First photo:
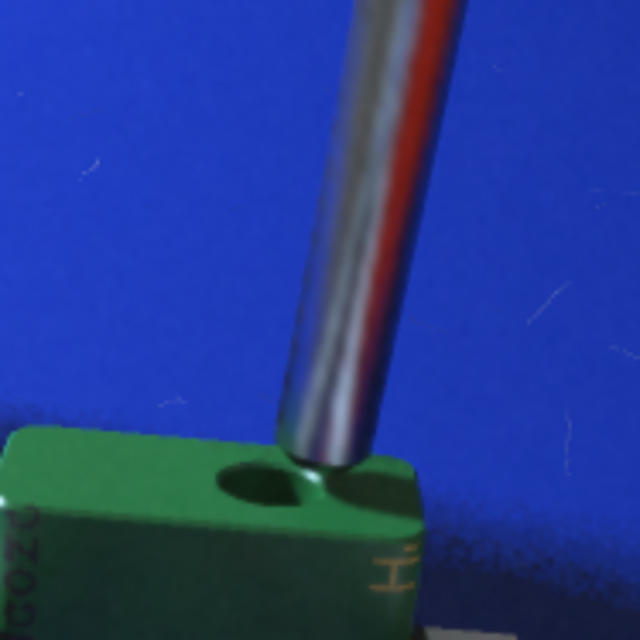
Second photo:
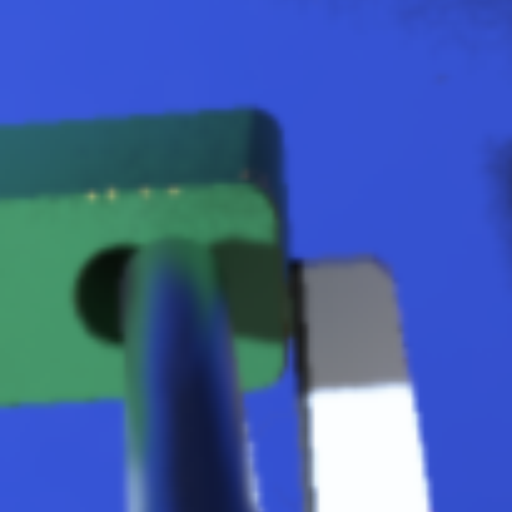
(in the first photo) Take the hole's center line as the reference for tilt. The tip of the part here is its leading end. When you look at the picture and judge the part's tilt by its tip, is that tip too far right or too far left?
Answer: The tip is too far left.
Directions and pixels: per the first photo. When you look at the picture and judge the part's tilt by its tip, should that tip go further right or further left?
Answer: The tip should go further right.
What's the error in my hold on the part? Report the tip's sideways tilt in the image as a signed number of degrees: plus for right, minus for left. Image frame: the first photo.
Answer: -4°
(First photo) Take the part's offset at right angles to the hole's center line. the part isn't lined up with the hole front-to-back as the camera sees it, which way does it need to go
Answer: forward, toward the camera
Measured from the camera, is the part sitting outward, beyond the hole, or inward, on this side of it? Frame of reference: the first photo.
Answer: Outward
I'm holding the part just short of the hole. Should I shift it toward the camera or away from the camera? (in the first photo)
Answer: I should shift it toward the camera.
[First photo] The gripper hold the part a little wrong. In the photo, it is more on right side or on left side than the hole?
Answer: Right side
